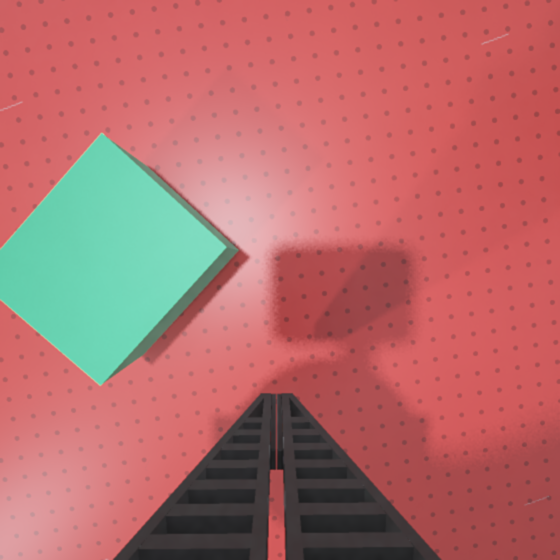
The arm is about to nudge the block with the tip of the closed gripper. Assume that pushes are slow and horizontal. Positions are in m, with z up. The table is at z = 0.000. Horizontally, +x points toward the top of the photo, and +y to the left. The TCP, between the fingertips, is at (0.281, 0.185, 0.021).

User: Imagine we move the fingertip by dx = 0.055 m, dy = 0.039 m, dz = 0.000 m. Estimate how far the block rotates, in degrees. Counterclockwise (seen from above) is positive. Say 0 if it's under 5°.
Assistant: 18
